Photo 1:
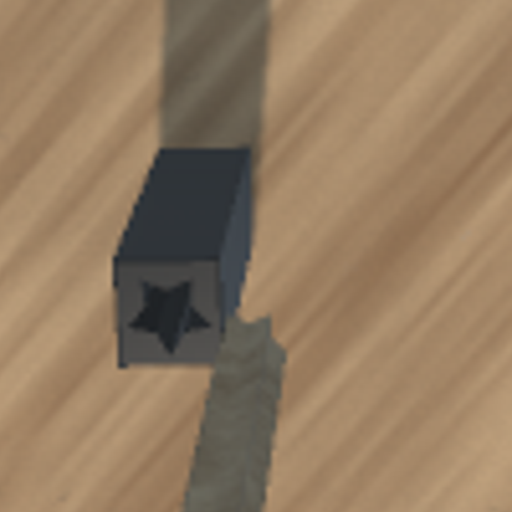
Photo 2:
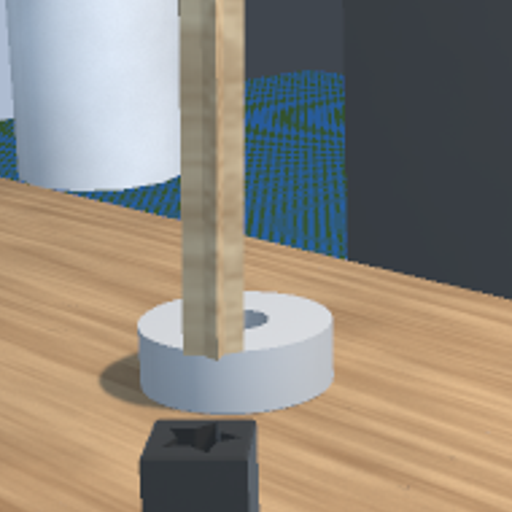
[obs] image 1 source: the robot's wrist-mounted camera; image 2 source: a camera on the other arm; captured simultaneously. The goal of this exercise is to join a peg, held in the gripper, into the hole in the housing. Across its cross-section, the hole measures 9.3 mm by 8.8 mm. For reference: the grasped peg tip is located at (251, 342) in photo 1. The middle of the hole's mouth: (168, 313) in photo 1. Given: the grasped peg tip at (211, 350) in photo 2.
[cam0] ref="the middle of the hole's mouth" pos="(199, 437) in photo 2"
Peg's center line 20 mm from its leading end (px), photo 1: (235, 425)
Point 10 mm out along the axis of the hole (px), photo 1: (157, 347)
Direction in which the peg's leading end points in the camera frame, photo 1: [0.09, -0.17, 0.98]
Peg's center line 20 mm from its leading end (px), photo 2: (210, 189)
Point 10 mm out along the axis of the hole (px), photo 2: (195, 355)
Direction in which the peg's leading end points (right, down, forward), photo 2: [-0.01, 0.97, 0.26]
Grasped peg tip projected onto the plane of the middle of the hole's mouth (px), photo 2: (213, 406)
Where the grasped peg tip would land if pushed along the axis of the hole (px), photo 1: (256, 317)
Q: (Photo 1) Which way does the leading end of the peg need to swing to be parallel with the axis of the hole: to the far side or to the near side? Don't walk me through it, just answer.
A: Far side
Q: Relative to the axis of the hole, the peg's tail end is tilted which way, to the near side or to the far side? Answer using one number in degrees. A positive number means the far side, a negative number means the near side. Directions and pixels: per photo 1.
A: 2
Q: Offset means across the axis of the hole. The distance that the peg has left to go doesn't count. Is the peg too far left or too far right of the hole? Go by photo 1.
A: right
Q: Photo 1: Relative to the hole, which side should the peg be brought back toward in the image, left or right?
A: Left
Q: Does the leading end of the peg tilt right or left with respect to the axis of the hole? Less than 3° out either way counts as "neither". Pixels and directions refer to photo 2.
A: neither
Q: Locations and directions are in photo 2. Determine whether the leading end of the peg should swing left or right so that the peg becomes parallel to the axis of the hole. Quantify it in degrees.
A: 2° right
